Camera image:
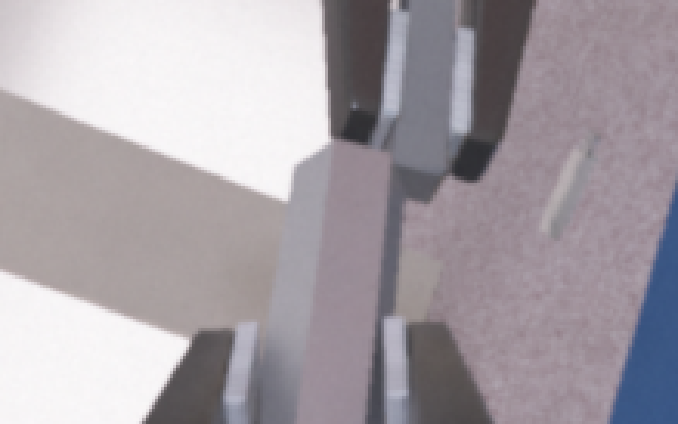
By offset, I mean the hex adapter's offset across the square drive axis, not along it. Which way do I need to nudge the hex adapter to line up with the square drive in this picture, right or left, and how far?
Right, 7 mm

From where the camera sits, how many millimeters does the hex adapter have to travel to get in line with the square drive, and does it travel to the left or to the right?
7 mm, to the right

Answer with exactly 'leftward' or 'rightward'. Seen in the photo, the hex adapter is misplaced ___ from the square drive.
leftward

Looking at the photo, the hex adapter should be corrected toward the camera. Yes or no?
No
